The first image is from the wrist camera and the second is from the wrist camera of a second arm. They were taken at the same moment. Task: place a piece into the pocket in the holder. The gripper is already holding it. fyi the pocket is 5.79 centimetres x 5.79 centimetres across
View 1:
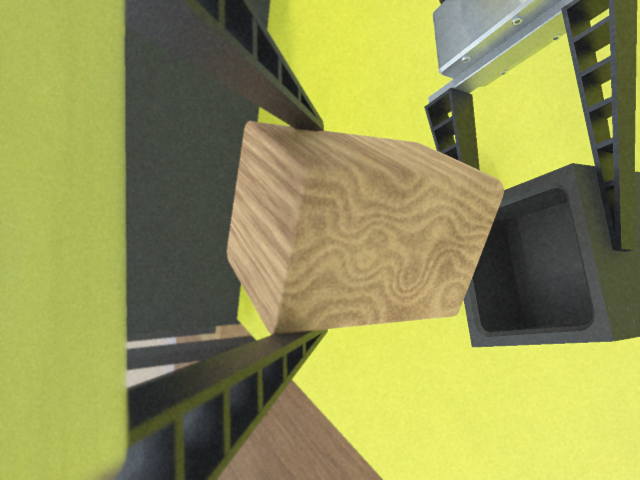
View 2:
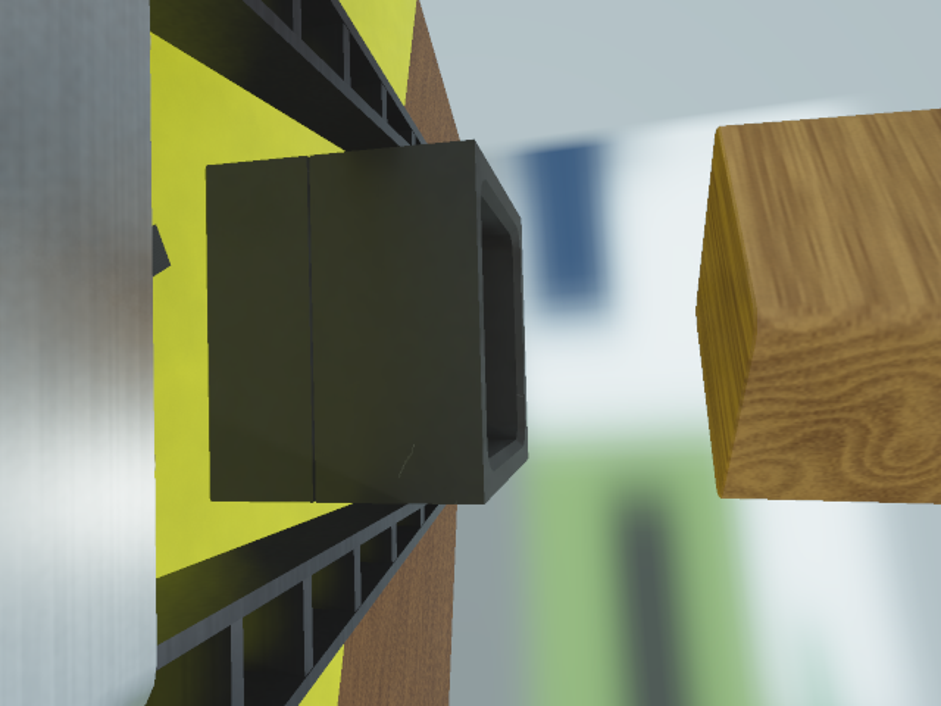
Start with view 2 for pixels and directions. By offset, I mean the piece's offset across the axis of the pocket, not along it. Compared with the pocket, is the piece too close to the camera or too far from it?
Too close
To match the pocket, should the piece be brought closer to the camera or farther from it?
Farther
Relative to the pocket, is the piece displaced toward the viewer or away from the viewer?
Toward the viewer
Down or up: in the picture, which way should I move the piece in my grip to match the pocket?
down
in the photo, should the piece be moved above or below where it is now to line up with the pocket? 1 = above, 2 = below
2
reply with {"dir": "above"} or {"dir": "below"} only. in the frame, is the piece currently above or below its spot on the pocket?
{"dir": "above"}
